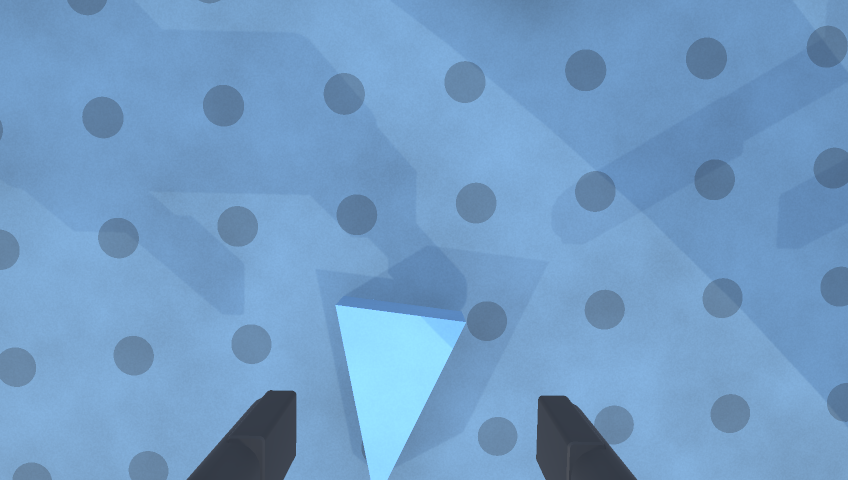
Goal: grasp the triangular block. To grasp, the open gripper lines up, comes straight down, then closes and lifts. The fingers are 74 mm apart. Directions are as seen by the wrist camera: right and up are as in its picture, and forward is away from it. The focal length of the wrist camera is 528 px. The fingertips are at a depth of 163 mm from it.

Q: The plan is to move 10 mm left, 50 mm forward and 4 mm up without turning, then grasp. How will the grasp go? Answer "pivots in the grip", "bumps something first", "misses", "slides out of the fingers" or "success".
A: success

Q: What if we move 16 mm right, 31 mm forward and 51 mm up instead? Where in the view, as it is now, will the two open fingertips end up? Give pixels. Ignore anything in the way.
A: [361, 256] and [563, 260]

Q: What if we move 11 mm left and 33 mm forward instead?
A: [287, 392] and [487, 396]

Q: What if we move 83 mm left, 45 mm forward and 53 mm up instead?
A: [114, 250] and [302, 254]
